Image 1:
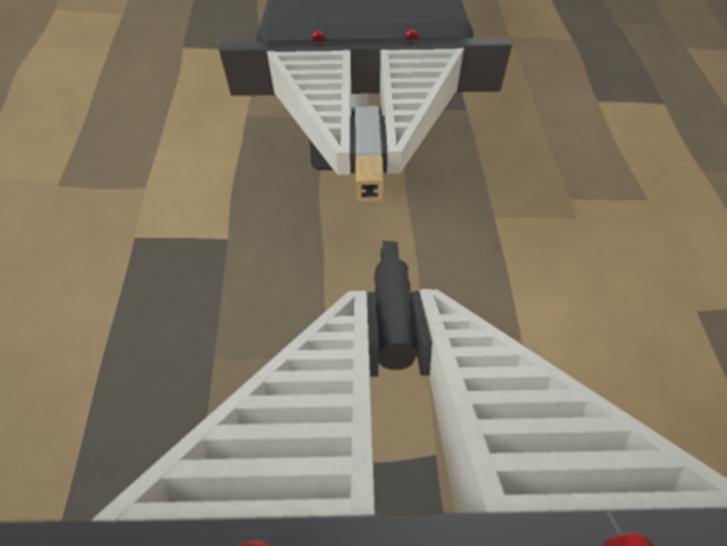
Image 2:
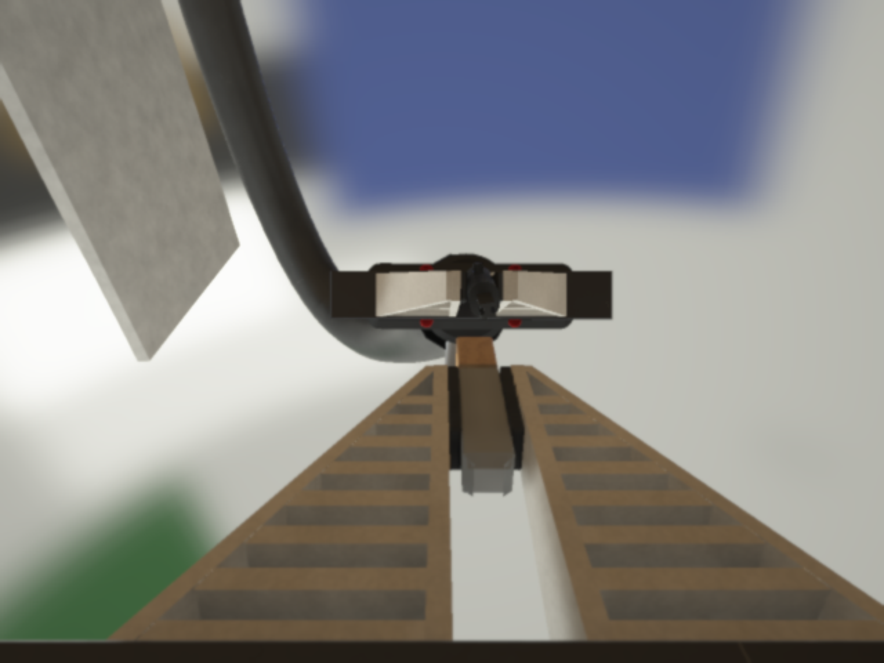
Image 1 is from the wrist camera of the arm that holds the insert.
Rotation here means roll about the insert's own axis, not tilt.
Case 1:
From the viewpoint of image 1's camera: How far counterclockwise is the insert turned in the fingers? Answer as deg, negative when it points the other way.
-9
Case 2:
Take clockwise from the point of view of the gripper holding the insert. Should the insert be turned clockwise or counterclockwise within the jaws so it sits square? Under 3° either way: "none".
Counterclockwise
